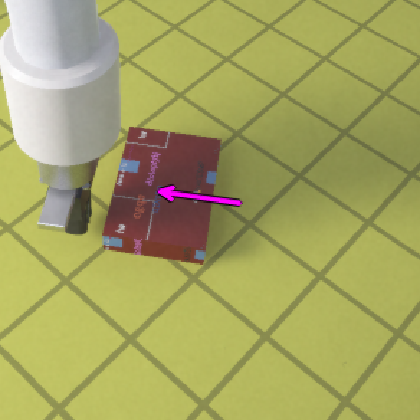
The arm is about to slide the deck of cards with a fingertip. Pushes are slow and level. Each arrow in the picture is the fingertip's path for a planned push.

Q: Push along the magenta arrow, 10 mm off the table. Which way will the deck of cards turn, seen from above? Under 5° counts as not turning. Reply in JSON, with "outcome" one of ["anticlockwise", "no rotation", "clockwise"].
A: {"outcome": "no rotation"}
